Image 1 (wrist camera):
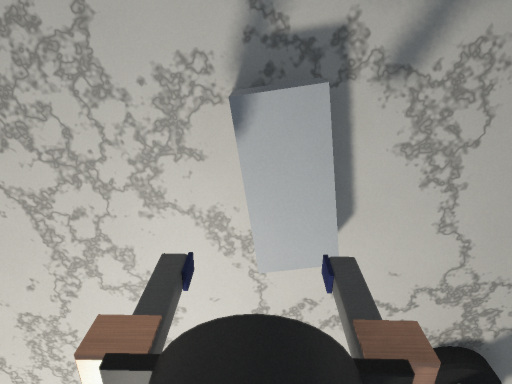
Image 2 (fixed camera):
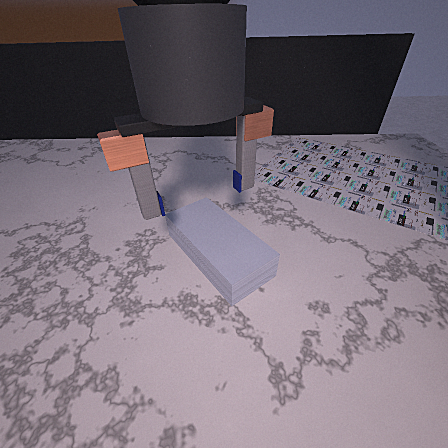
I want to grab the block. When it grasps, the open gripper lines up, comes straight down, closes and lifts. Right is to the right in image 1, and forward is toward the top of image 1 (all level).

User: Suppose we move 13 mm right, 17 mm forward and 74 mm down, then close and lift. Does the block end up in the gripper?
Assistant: No

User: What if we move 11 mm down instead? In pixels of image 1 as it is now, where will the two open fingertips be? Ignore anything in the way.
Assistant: (197, 248) and (318, 250)

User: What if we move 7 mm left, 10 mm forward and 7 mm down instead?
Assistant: (180, 235) and (306, 237)
